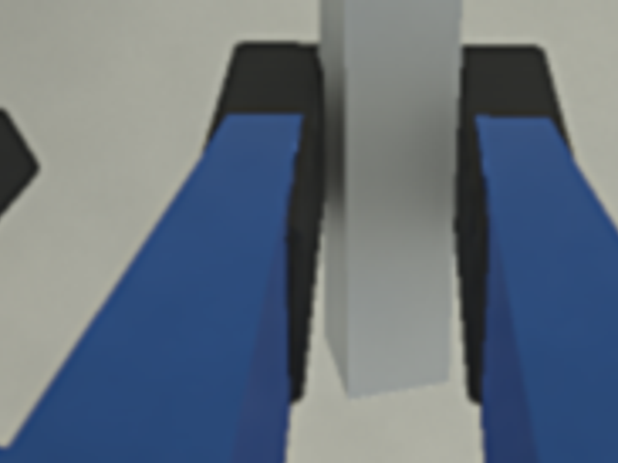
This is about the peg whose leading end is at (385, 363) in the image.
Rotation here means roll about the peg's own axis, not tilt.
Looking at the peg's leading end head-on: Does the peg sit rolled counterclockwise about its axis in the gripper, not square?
No

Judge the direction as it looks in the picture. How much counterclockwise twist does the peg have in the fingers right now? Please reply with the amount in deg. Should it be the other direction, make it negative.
+16

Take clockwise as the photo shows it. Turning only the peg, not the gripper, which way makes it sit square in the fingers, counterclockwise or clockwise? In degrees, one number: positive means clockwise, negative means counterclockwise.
+16
